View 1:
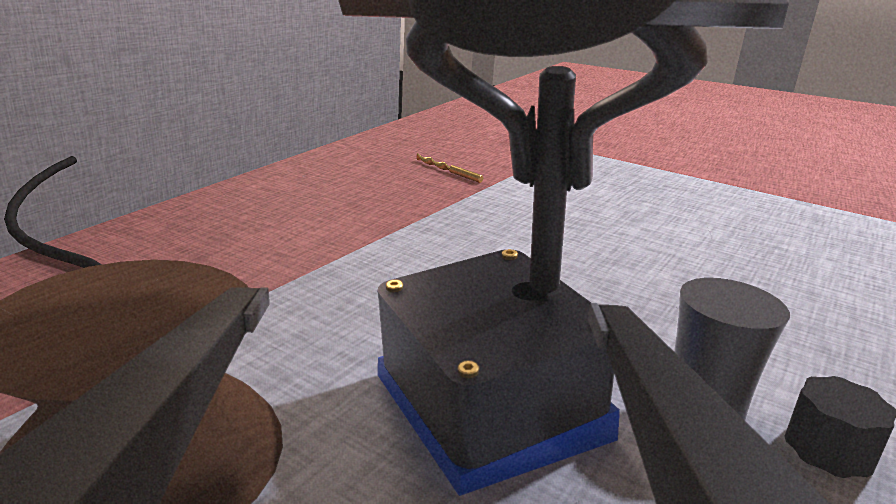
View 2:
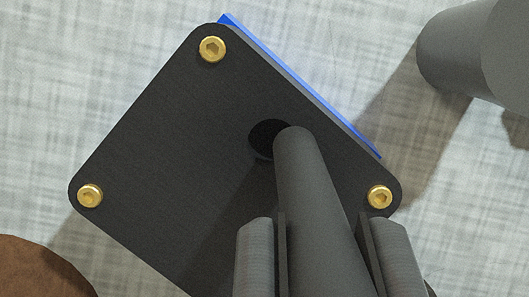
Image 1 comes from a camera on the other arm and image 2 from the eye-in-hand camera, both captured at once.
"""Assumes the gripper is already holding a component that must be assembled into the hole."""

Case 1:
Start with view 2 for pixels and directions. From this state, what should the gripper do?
Swing the component's tail end 5° toward the top of the picture, pivoting on its tip. Shift the component 4.5 mm to the left. Then slide it straight in.
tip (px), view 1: (544,287)
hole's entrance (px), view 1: (529,291)
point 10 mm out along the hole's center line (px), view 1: (530,262)
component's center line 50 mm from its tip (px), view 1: (553,135)
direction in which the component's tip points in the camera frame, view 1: [0.03, 0.84, 0.54]
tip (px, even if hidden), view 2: (293,144)
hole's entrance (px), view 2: (272,143)
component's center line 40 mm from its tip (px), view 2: (321,254)
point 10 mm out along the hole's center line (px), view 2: (273,157)
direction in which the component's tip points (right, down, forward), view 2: [-0.03, -0.35, 0.93]
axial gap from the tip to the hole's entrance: 2.0 mm
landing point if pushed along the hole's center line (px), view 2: (293,142)
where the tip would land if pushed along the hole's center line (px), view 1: (543,292)
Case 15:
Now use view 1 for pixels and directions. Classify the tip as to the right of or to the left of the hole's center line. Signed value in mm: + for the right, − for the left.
+4.4
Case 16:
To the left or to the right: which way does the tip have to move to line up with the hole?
left
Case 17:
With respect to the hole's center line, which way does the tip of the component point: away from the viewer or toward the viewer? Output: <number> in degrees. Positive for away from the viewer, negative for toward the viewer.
+5
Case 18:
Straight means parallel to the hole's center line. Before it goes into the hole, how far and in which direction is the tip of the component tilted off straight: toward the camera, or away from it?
5° away from the camera
